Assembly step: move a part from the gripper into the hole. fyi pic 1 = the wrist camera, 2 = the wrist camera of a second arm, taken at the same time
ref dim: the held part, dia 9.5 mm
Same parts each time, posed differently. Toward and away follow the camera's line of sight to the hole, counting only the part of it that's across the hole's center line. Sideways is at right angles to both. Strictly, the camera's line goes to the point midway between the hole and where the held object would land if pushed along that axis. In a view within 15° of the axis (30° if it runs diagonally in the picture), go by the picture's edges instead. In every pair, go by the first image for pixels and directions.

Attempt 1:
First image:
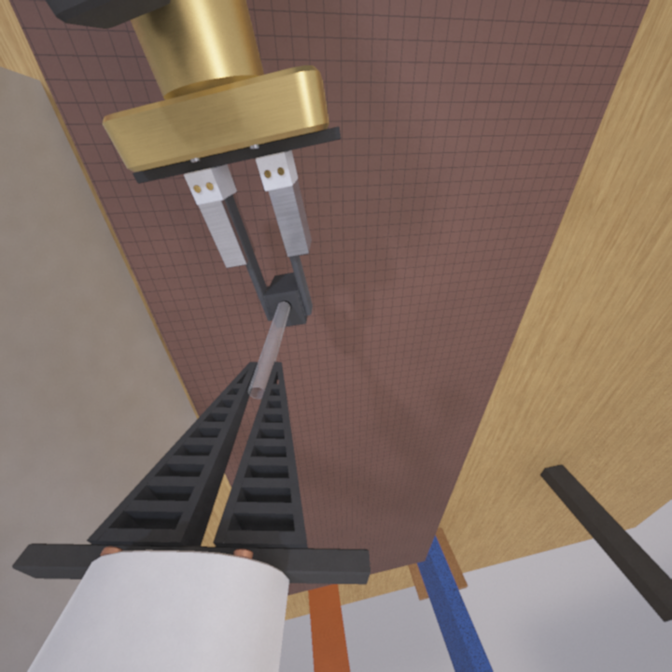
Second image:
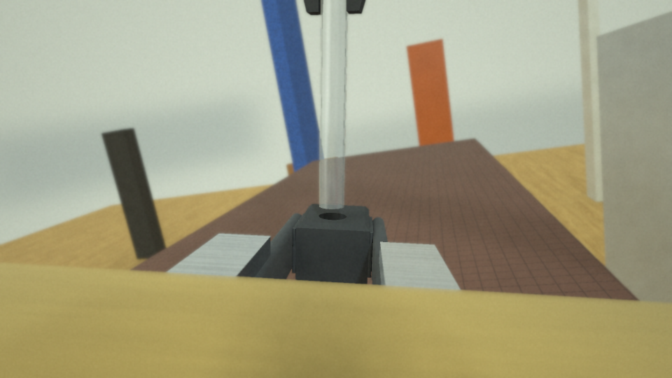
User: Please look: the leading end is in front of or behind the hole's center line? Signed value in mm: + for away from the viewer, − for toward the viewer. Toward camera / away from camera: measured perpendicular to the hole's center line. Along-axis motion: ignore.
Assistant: -1.8
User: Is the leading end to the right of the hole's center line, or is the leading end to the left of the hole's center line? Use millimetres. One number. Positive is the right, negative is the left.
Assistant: -0.7
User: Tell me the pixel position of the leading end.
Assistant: (284,306)
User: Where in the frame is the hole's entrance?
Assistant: (285,306)
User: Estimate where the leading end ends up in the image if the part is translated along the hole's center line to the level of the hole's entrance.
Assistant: (285,304)
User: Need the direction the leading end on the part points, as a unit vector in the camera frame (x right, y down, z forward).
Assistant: [0.00, -0.58, 0.81]
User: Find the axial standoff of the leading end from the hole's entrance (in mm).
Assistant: 4.4

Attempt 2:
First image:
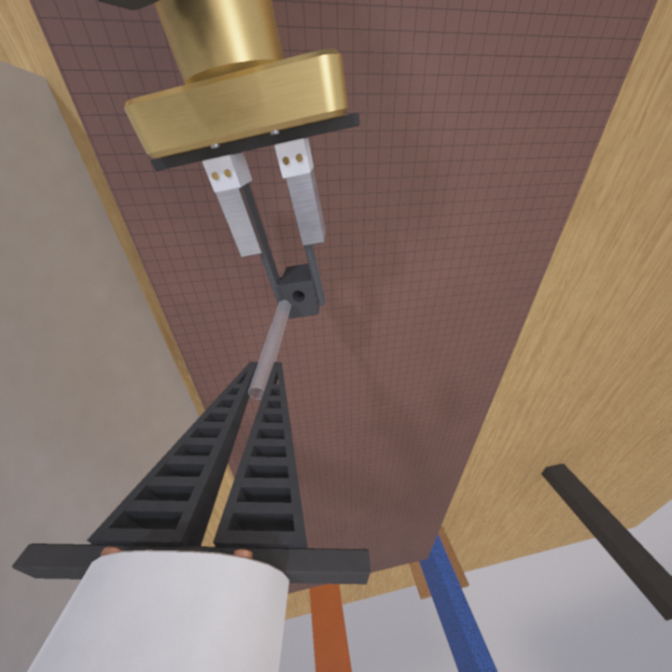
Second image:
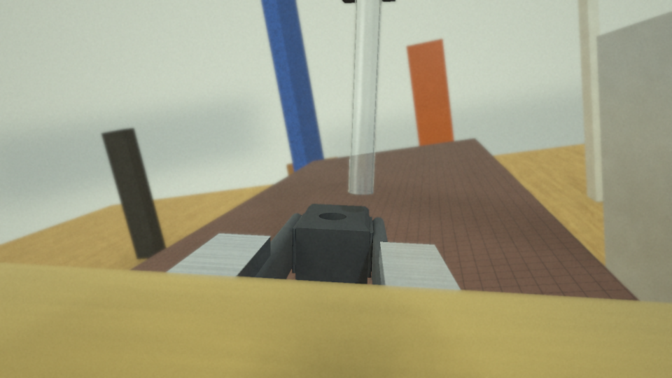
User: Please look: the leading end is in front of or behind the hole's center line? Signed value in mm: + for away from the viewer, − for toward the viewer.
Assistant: 6.4
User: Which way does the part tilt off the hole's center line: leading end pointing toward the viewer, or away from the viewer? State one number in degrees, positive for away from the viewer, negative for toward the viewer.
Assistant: -1
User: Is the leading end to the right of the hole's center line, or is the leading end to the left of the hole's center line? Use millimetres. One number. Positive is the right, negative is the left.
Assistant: -8.2
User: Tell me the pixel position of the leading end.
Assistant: (284,305)
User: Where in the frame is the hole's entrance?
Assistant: (298,296)
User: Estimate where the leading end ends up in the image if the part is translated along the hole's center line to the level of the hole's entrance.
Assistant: (286,299)
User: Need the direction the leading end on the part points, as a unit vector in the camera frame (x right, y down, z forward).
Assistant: [0.00, -0.60, 0.80]
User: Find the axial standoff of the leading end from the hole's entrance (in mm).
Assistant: 9.5

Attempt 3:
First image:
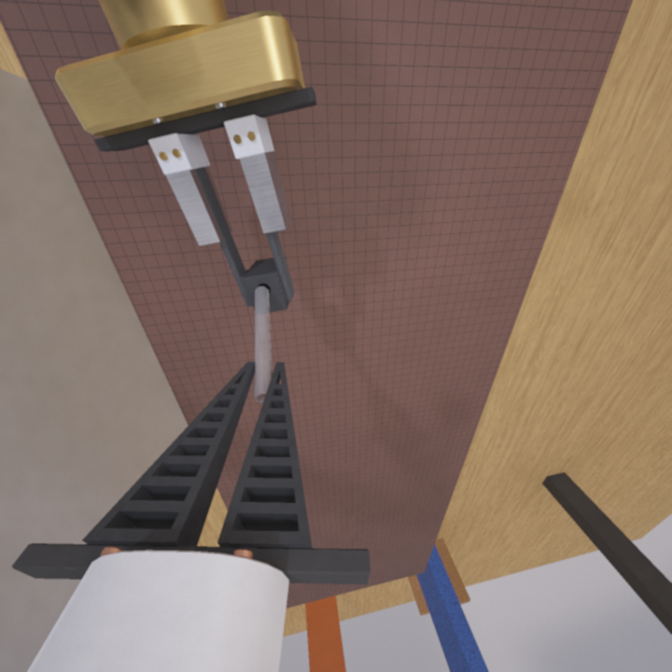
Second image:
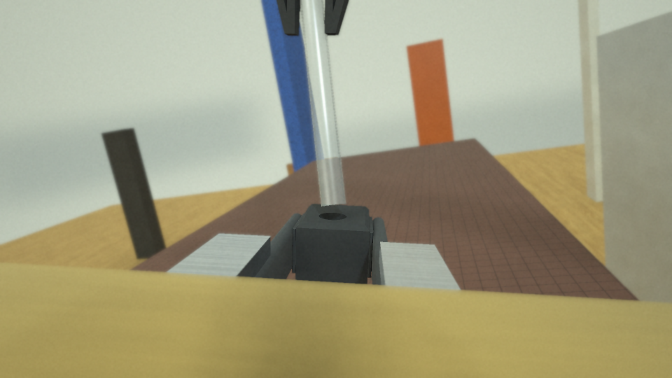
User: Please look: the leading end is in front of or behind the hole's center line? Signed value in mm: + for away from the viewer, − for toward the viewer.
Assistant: 0.0
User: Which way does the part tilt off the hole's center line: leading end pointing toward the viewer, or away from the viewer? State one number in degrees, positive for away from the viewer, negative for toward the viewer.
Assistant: -5
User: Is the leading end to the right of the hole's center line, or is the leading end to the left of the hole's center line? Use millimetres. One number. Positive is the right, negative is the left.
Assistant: -0.5
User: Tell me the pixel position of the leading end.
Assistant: (261,291)
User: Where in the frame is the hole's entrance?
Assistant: (263,289)
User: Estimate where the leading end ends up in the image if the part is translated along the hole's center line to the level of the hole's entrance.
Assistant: (263,289)
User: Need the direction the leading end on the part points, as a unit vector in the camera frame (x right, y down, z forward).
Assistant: [-0.19, -0.73, 0.65]
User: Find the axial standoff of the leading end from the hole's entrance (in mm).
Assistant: 4.4
